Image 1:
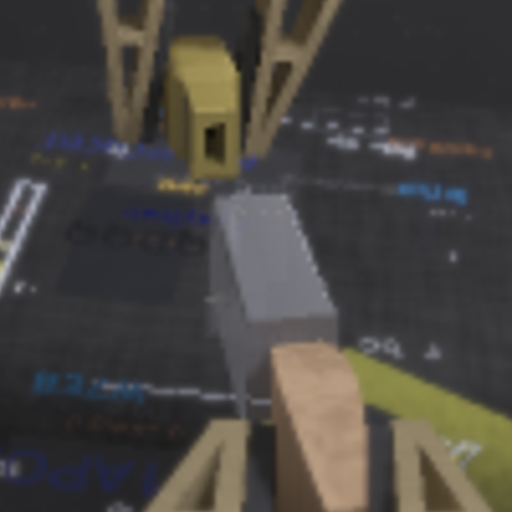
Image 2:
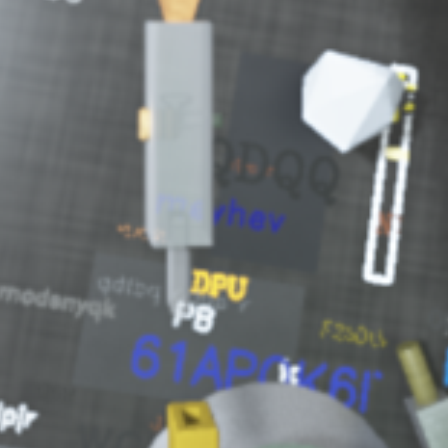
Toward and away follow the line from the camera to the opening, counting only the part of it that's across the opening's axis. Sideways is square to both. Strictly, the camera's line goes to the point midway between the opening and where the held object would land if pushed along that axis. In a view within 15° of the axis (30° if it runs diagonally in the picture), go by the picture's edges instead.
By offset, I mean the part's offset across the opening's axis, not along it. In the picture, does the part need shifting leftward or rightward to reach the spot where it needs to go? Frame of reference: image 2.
It needs shifting rightward.
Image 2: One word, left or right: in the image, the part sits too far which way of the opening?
left
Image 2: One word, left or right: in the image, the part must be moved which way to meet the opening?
right
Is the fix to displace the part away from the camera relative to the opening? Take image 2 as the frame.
No
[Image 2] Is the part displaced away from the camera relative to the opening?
Yes
